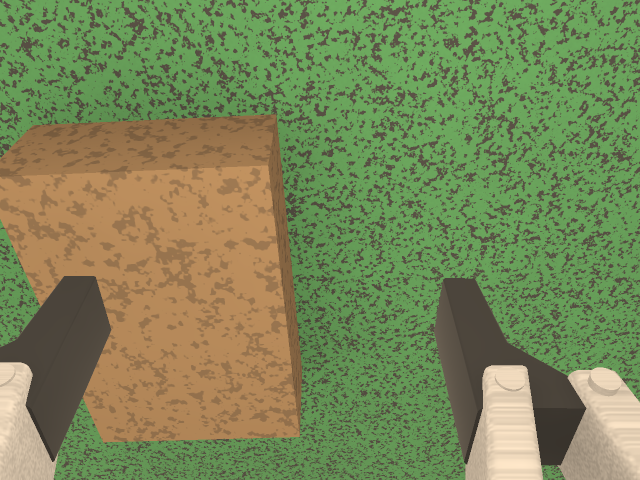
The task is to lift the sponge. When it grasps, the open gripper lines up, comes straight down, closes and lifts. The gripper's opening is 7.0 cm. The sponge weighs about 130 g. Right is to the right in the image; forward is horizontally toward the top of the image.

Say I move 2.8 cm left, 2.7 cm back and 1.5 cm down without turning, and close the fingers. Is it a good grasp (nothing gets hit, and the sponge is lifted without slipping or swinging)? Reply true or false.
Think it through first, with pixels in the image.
Open fingertips: [39, 340] and [308, 342]
Their height above the table: 3.0 cm
Way in: clear.
Between the pads: nothing. They close 0.3 cm short of it.
Answer: false
